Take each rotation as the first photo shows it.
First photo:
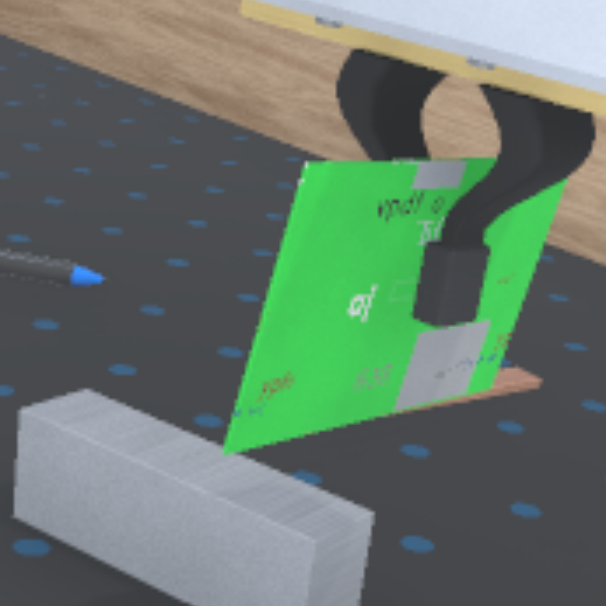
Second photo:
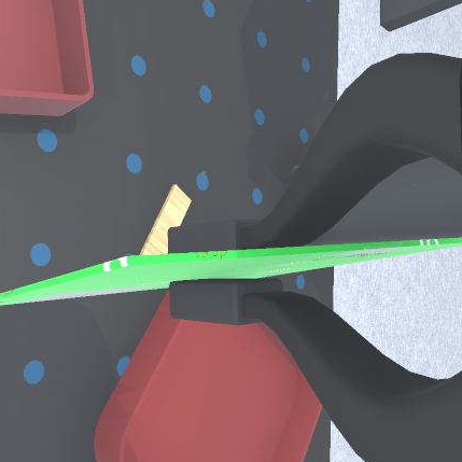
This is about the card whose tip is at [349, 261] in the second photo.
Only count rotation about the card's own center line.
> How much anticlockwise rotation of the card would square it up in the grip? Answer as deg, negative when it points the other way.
+8
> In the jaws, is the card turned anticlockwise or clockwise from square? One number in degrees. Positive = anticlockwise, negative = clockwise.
-8
